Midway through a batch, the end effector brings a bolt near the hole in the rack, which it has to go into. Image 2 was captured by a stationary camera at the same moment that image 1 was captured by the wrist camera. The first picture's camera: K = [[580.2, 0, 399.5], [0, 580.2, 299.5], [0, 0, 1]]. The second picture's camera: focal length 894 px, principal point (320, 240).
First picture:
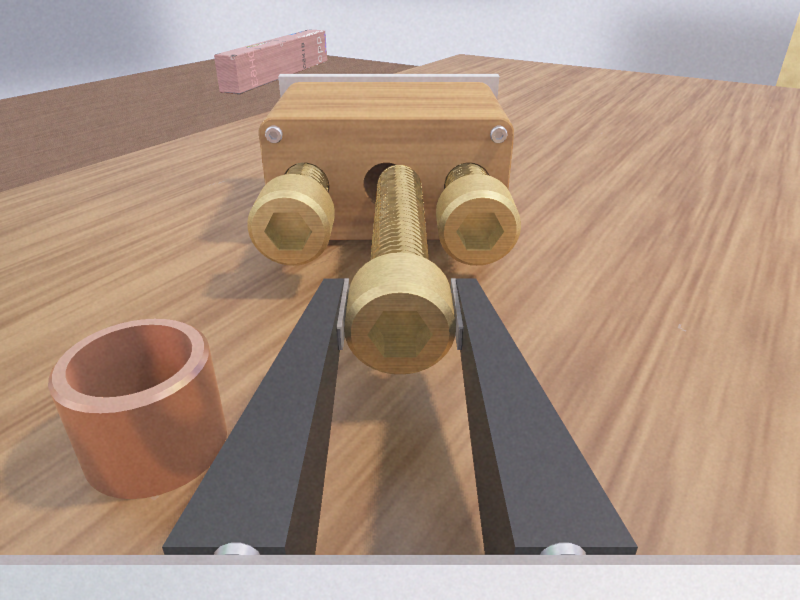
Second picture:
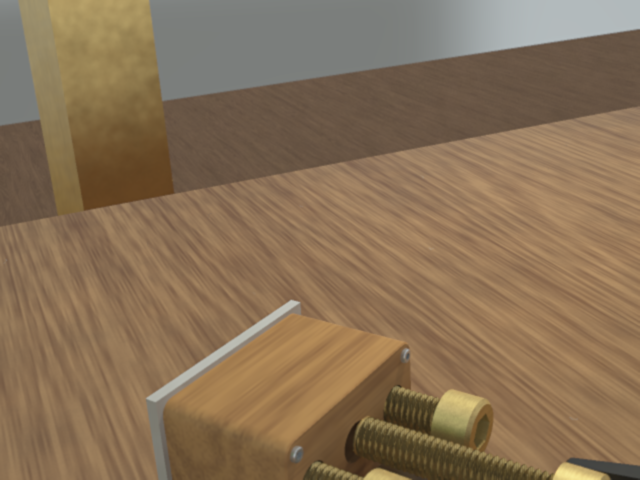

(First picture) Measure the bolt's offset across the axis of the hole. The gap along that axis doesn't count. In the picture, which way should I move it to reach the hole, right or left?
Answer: left

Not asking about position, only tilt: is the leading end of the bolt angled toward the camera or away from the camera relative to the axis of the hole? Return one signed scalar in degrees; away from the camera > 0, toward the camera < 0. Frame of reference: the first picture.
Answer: +0.3

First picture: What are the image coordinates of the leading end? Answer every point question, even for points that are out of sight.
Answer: (399, 185)

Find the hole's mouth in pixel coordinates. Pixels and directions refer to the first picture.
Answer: (386, 185)

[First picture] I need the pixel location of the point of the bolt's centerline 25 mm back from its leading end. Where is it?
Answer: (399, 213)

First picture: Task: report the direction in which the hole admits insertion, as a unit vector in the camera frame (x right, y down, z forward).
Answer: [0.00, -0.53, 0.85]

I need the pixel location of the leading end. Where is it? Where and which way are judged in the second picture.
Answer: (362, 435)

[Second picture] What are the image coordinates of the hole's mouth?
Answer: (356, 441)

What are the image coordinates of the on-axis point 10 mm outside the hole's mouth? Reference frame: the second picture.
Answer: (379, 449)

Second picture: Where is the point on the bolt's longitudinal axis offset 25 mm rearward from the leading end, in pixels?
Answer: (421, 454)

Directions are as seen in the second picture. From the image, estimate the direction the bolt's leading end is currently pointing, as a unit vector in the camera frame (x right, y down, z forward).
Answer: [-0.83, -0.16, 0.54]

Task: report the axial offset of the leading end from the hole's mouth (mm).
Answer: 0.2

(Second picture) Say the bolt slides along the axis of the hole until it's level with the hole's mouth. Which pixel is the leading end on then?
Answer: (362, 435)

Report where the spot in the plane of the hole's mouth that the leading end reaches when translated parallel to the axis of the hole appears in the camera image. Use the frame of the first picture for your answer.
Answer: (399, 185)

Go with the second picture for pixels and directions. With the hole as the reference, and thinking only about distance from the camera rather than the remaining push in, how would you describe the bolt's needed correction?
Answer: Closer to the camera
